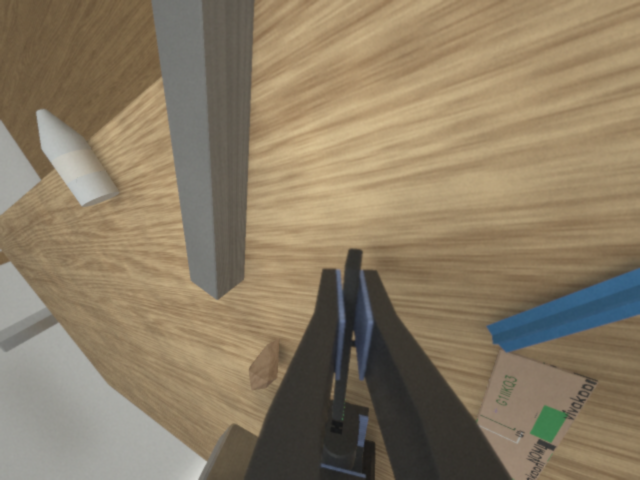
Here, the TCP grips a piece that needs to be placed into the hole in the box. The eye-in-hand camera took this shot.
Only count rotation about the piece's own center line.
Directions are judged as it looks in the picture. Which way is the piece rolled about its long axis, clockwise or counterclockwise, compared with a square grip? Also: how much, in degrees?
clockwise, 11.0°

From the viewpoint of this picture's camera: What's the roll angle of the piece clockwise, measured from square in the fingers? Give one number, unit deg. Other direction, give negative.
11.0

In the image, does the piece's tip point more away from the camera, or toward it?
away
